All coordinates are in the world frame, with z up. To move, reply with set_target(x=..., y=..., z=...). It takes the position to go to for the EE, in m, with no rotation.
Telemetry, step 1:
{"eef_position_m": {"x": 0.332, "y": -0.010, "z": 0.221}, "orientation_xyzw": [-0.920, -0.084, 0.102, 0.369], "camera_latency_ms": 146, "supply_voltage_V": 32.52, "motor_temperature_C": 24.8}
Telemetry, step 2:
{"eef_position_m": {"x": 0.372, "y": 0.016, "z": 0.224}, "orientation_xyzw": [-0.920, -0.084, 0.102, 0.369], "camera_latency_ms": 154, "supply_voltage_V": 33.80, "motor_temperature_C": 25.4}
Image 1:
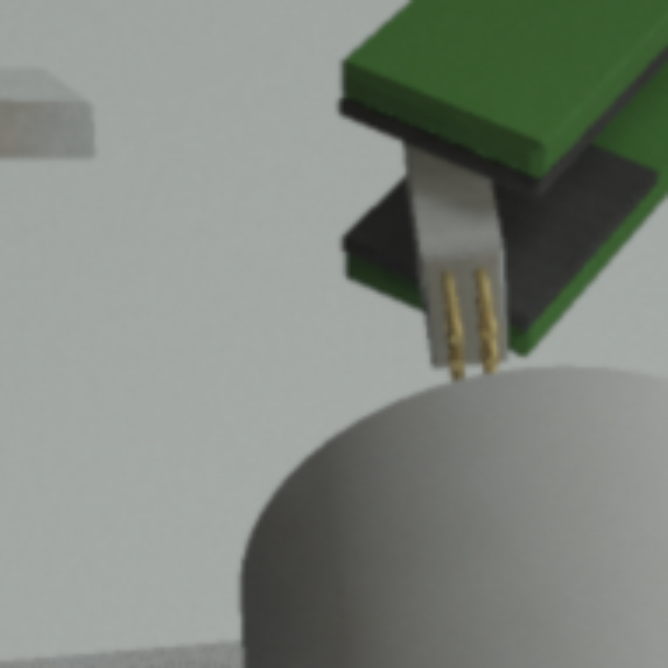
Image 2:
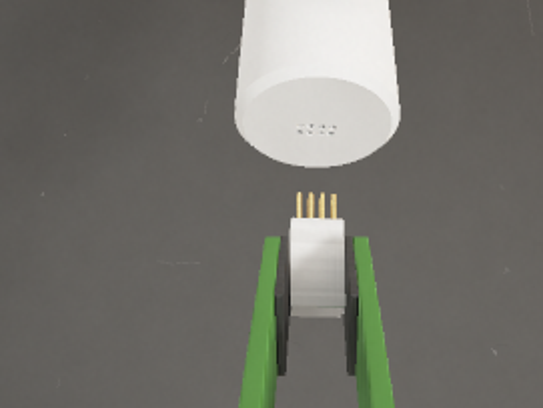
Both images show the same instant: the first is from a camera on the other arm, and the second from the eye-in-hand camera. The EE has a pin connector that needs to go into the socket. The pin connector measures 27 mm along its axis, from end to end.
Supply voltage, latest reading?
33.80 V

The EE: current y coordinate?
0.016

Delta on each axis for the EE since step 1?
{"x": 0.040, "y": 0.026, "z": 0.003}
